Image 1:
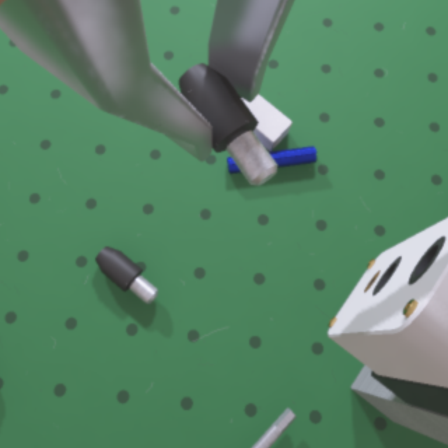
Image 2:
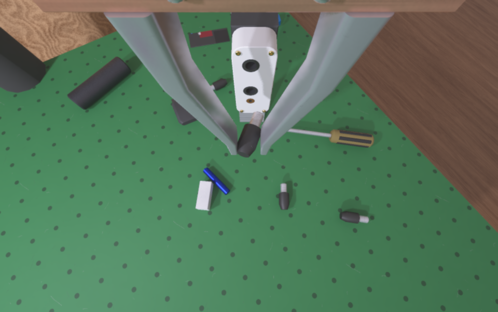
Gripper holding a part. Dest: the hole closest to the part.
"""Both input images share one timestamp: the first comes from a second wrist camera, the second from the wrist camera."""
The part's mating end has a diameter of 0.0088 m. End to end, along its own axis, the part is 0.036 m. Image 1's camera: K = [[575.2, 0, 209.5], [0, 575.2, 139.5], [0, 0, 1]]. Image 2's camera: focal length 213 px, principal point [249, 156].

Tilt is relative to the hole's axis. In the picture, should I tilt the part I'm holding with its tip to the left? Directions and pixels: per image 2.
Yes
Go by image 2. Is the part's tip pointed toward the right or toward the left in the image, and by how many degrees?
Toward the right, 19°
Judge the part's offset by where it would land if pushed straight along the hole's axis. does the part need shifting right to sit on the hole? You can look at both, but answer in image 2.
no
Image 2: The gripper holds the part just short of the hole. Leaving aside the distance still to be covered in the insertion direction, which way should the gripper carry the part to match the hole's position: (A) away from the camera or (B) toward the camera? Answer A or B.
B
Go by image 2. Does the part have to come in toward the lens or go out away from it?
in
